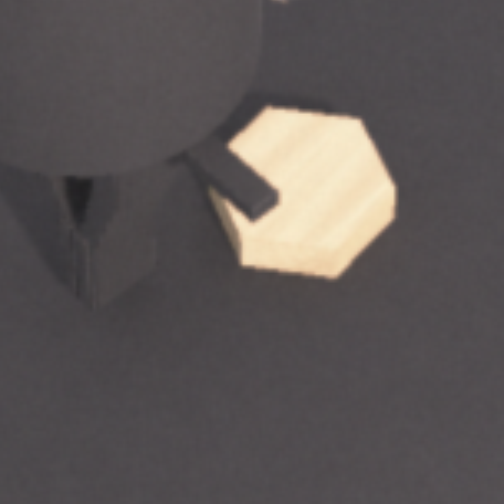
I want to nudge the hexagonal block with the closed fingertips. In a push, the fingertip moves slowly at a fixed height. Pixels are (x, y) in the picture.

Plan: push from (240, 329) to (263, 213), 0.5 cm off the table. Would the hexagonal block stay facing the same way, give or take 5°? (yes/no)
no
